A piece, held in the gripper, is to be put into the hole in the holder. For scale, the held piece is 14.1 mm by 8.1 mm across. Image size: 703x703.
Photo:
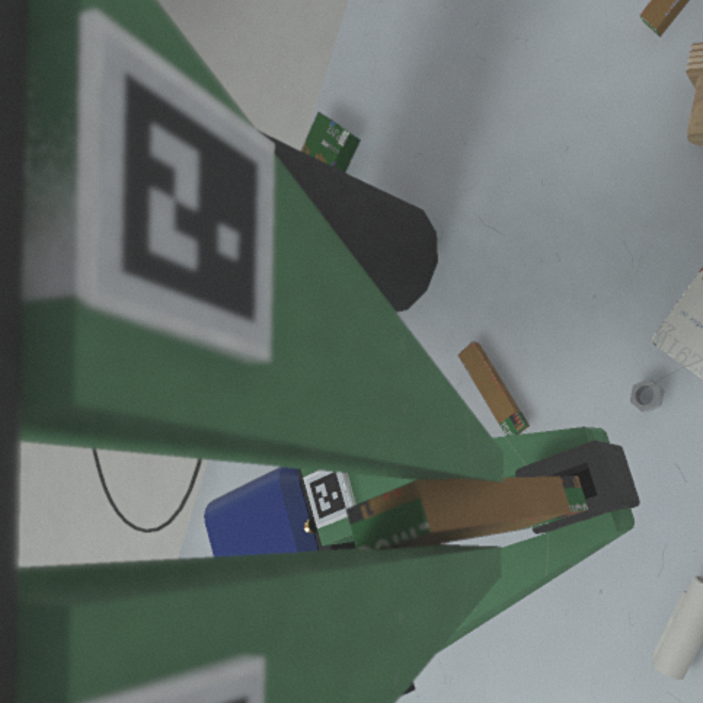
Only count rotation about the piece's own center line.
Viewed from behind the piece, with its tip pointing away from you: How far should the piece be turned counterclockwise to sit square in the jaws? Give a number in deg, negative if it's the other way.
-18.6
